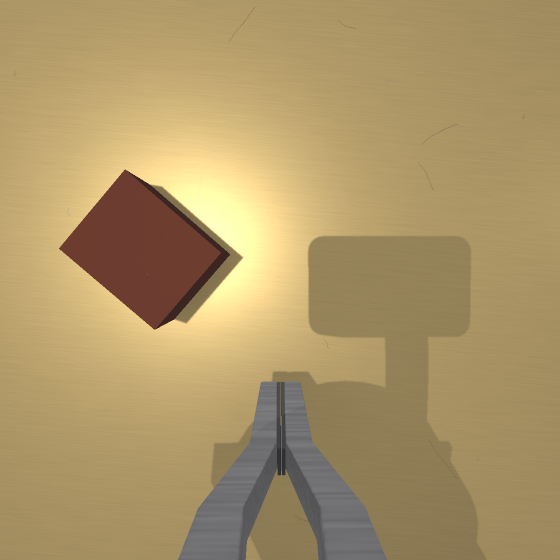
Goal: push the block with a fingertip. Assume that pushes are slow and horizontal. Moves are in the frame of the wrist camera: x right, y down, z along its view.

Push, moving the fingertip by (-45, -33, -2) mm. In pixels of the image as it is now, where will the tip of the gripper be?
(153, 301)

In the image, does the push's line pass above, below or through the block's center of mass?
Below it

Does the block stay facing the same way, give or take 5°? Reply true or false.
false

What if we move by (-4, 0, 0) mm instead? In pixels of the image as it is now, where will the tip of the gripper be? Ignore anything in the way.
(269, 395)

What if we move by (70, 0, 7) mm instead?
(465, 387)

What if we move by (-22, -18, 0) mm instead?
(219, 344)

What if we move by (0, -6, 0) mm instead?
(280, 379)
